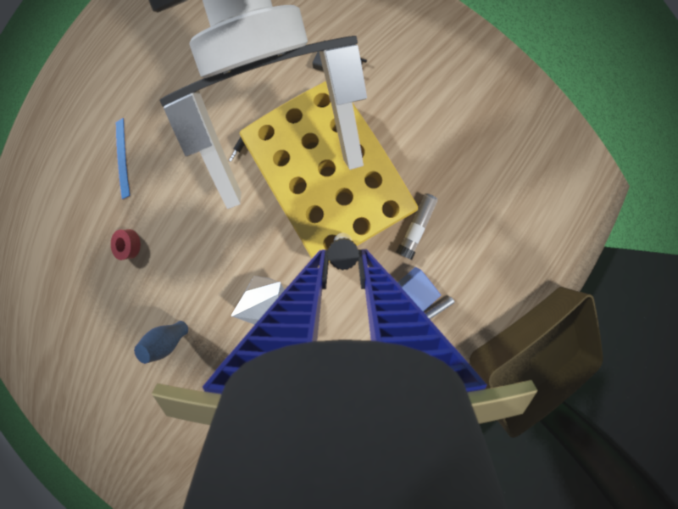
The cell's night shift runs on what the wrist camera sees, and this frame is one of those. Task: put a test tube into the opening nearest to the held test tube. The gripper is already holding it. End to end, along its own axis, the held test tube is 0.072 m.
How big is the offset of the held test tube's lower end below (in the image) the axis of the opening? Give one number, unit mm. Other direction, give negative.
-1.8
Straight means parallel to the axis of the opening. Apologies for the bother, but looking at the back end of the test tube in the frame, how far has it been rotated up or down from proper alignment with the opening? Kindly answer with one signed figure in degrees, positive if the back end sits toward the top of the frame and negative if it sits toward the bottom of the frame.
-4°
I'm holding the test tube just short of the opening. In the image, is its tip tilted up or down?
Up
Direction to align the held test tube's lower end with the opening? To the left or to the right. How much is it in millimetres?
left, 9.9 mm
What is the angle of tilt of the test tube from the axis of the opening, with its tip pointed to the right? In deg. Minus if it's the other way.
0
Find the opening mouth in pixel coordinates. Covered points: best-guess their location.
(332, 243)
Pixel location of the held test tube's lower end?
(343, 241)
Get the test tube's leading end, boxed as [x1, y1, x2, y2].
[335, 233, 351, 250]
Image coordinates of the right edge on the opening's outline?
(341, 243)
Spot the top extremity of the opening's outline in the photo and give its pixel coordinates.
(332, 234)
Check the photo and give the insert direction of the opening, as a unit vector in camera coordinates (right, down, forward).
[0.01, -0.09, 1.00]
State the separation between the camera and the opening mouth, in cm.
26.1 cm
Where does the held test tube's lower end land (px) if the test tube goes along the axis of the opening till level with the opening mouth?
(343, 241)
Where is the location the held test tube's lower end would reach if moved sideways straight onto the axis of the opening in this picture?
(331, 244)
